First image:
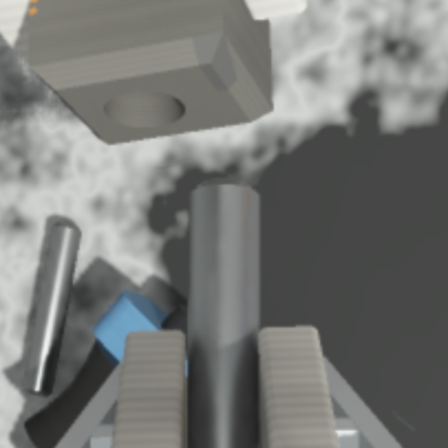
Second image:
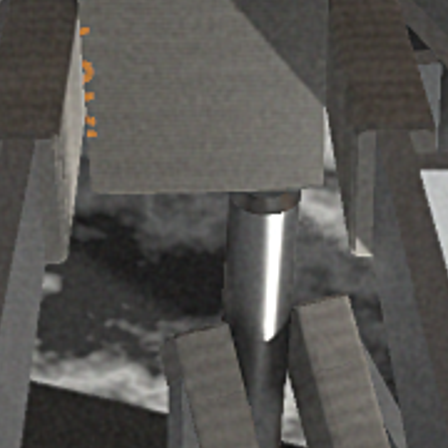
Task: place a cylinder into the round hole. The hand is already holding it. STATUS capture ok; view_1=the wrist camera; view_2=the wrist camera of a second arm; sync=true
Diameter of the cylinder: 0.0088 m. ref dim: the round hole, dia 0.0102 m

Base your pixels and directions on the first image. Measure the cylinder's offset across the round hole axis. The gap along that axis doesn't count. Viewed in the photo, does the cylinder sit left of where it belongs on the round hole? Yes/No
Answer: No
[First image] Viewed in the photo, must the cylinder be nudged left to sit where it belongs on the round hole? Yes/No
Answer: Yes
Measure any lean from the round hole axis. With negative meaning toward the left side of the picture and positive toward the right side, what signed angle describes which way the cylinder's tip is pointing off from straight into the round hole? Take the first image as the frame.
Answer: +2°
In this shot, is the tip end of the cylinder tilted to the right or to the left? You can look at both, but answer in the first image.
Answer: It's tilted to the right.
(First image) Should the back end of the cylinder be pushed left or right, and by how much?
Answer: Right, 2°
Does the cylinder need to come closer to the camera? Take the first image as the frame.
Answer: Yes.
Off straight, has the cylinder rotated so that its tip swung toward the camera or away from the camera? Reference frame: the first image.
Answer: Toward the camera
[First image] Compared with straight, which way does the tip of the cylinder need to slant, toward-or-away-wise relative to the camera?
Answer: Away from the camera
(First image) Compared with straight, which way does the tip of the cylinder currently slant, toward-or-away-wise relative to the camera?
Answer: Toward the camera
